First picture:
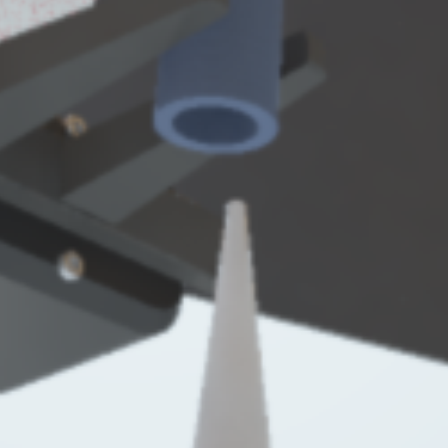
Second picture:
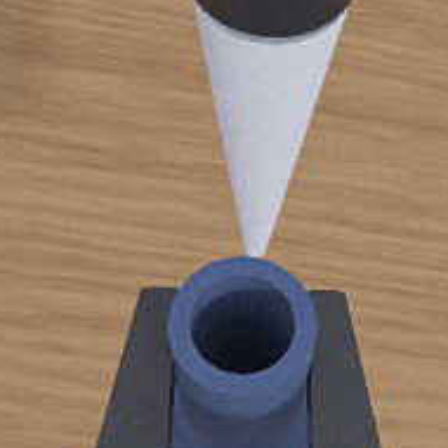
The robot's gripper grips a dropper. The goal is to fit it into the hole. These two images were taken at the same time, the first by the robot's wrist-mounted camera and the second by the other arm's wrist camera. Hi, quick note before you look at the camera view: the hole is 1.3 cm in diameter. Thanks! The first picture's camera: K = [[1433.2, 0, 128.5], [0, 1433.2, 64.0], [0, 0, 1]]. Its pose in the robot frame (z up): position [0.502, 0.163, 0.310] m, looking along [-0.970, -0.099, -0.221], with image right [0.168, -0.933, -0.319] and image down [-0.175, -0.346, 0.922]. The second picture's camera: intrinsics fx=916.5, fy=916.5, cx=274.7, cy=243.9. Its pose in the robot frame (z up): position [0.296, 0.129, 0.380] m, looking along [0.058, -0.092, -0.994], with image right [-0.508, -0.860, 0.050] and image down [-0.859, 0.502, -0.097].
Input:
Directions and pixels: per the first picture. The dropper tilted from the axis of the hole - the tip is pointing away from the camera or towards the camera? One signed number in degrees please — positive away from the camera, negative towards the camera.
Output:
1.2
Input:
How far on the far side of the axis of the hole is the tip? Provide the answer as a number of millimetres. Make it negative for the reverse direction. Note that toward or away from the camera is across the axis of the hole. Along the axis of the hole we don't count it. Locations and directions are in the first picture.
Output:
-1.8
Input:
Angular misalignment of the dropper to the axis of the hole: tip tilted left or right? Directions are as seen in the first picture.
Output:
Left
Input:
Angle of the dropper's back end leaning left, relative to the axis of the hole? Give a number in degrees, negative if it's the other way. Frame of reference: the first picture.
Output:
-1.9
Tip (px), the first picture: (236, 204)
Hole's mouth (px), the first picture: (215, 125)
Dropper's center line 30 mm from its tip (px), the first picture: (232, 412)
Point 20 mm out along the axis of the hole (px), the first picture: (206, 252)
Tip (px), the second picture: (255, 247)
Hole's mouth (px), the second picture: (242, 323)
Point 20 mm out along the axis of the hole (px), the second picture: (244, 254)
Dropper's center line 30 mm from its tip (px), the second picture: (265, 78)
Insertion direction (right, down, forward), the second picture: [-0.04, 0.44, 0.90]
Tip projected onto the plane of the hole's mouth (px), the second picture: (253, 293)
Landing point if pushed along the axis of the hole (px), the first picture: (241, 121)
